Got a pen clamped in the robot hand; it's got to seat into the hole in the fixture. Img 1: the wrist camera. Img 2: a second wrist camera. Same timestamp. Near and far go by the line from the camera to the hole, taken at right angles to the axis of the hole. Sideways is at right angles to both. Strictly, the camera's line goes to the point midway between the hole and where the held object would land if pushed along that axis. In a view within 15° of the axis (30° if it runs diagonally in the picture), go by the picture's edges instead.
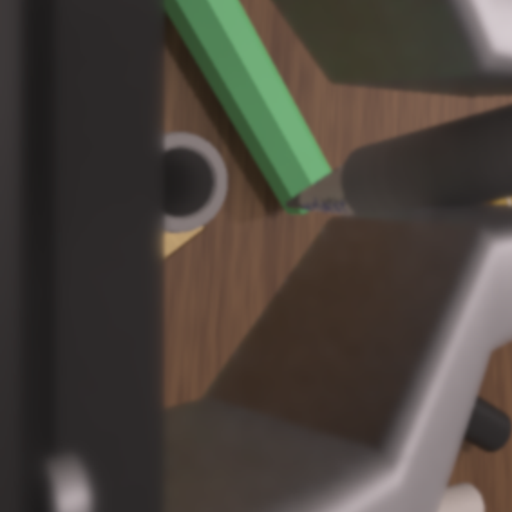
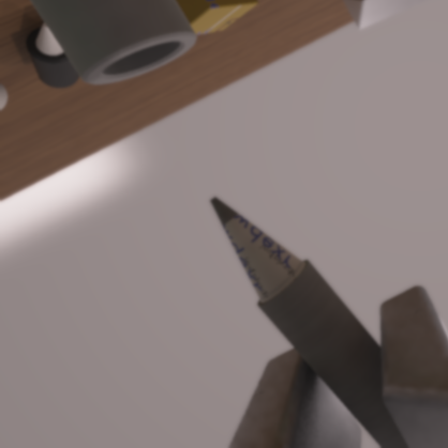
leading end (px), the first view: (288, 204)
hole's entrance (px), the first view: (182, 182)
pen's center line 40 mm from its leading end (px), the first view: (499, 153)
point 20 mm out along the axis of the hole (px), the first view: (259, 180)
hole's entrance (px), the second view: (144, 60)
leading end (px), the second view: (212, 198)
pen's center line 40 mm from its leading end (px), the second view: (362, 374)
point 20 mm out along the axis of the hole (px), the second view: (216, 174)
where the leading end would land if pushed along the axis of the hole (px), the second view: (132, 71)
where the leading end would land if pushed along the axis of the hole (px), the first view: (198, 204)
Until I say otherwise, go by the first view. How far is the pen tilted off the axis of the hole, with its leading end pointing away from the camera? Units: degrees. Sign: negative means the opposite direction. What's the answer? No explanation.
1.4
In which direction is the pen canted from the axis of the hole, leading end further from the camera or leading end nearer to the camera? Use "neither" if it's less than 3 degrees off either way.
neither
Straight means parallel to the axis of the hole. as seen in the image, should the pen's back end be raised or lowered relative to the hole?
it should be lowered.
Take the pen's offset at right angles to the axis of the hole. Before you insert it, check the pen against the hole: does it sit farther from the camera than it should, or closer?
Farther
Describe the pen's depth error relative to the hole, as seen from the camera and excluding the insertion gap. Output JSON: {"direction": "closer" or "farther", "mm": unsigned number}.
{"direction": "farther", "mm": 2.8}
